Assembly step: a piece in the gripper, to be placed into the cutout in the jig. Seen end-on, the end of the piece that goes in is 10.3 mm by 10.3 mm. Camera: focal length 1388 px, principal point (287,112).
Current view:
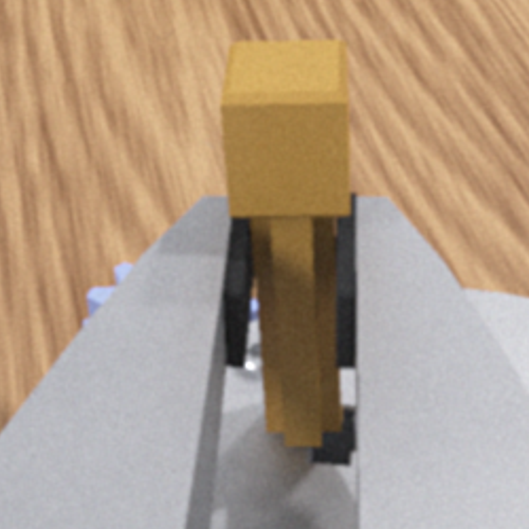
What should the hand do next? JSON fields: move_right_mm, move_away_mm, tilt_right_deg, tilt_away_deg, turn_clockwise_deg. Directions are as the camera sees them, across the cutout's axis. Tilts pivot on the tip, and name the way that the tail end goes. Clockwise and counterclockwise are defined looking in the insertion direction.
{"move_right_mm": 4.0, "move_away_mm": -2.2, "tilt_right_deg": 2, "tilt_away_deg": -2, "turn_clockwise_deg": 5}
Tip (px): (304,419)
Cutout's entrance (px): (333,433)
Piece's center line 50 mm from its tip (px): (287,105)
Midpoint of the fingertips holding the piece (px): (296,227)
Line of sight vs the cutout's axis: 44 degrees
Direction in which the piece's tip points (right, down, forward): [0.05, 0.86, 0.51]

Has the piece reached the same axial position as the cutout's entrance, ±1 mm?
Yes
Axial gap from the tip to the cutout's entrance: 0.4 mm
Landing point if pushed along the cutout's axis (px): (304,421)
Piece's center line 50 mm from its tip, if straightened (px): (299,114)
